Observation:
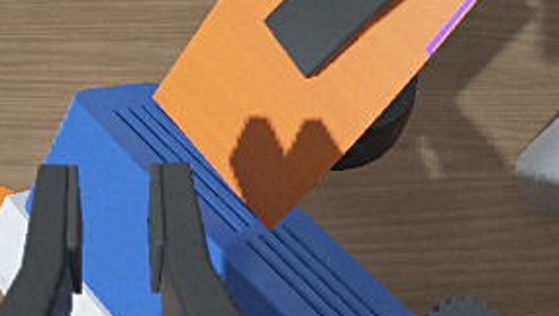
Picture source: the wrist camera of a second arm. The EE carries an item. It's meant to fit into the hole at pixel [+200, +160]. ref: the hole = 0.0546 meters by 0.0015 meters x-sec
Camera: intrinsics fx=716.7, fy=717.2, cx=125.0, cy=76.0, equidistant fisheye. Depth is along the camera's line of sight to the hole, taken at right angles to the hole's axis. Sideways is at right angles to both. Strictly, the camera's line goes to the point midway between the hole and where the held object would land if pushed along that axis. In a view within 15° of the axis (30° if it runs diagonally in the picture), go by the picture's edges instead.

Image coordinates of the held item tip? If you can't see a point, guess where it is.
(209, 162)
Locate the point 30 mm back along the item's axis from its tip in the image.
(267, 89)
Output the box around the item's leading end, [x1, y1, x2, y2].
[155, 99, 267, 228]
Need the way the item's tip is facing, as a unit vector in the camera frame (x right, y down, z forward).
[-0.46, 0.71, 0.53]
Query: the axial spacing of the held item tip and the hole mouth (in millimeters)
7.6 mm
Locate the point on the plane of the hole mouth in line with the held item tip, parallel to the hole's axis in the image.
(198, 181)
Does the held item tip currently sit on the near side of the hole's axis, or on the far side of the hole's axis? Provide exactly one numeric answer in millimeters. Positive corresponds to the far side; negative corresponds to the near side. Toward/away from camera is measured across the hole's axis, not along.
-11.5
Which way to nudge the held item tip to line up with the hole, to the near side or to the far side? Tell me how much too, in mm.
far side, 11.5 mm
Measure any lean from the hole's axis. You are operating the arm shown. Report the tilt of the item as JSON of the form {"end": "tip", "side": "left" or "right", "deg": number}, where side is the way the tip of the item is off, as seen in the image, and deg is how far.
{"end": "tip", "side": "left", "deg": 6}
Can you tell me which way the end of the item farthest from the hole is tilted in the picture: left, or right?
Right
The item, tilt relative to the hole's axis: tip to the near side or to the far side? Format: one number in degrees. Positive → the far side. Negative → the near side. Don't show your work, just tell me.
6
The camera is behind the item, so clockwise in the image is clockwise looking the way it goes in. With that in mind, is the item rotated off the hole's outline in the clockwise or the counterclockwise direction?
It's rotated off in the counterclockwise direction.
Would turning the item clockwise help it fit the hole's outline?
Yes.
